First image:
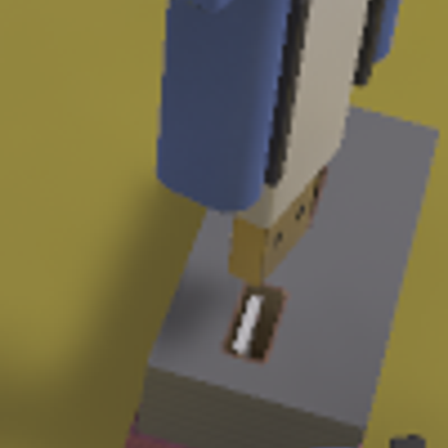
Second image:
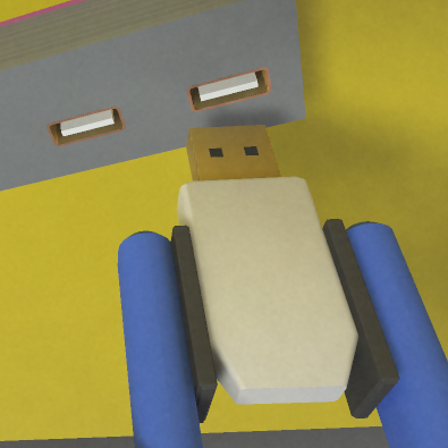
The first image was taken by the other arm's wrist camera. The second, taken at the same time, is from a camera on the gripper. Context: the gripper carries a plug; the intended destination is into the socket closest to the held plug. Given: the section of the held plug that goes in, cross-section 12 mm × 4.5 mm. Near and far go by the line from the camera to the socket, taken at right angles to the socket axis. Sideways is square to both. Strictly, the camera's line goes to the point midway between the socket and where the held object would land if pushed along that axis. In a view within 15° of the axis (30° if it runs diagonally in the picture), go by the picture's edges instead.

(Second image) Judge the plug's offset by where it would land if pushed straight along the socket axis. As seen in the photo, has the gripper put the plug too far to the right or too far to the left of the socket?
It has put it too far to the left.
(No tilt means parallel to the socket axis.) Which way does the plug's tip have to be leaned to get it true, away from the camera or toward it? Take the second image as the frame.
Away
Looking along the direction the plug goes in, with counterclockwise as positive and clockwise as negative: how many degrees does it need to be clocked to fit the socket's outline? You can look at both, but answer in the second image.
16.1°
